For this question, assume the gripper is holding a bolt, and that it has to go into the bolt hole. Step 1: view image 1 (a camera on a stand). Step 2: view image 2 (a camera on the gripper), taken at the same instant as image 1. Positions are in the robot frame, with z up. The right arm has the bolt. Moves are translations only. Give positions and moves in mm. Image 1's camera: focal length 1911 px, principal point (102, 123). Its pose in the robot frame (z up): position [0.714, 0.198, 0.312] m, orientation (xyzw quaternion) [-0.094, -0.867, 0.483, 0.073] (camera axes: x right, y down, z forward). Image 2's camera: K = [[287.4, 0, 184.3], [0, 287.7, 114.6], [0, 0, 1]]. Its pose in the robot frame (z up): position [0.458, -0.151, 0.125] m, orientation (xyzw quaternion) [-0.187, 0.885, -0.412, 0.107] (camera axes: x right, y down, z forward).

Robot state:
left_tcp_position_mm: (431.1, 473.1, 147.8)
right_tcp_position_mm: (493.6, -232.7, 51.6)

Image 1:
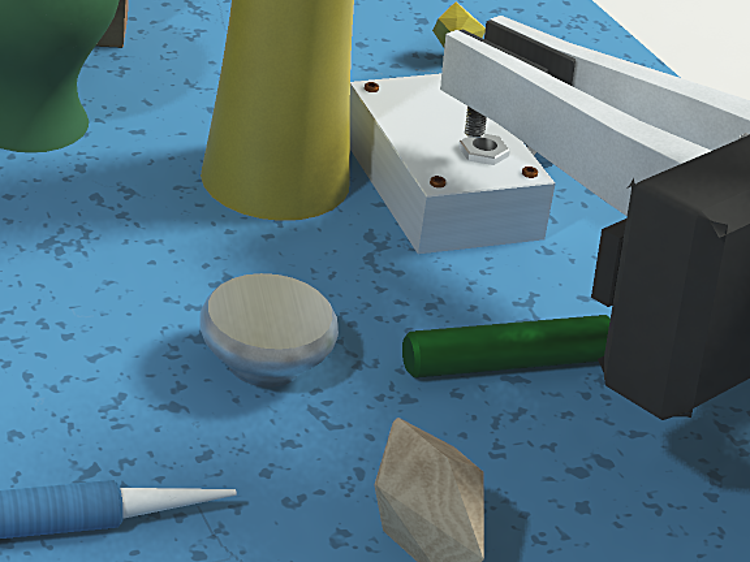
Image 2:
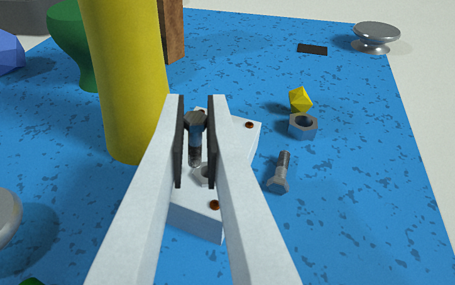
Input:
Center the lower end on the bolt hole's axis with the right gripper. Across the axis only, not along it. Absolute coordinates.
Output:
(488.4, -235.4, 51.6)
